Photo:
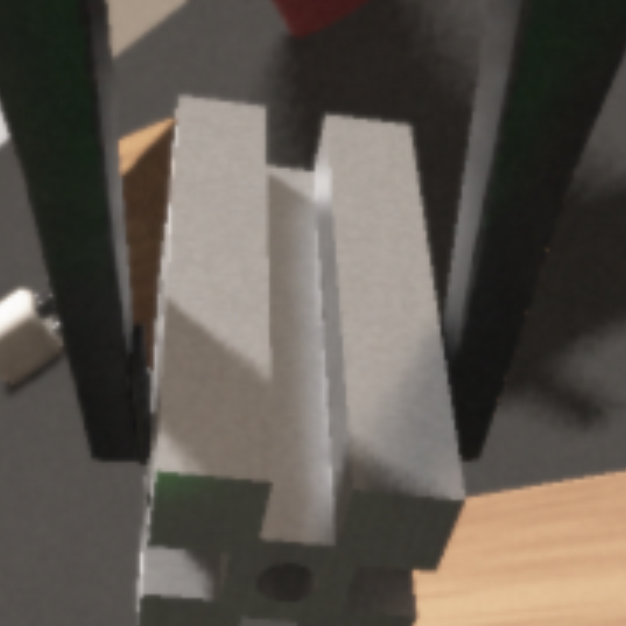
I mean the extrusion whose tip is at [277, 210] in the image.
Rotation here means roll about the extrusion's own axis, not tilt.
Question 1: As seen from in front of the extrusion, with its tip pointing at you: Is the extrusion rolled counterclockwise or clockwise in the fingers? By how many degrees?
counterclockwise, 8 degrees

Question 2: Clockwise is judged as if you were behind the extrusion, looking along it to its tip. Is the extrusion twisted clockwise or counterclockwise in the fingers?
clockwise

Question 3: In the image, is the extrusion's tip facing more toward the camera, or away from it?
away
